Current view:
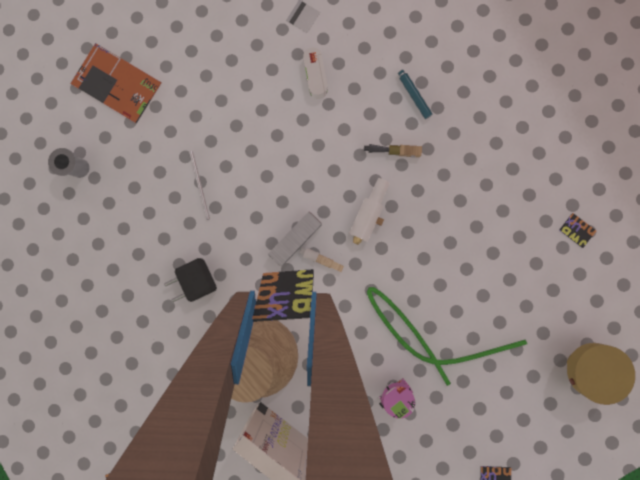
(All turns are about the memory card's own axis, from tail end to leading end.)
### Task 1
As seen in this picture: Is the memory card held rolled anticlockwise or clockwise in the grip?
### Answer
Anticlockwise
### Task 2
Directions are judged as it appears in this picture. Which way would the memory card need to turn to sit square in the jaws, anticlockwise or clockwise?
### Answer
Clockwise
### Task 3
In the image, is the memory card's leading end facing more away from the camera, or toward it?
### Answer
Away
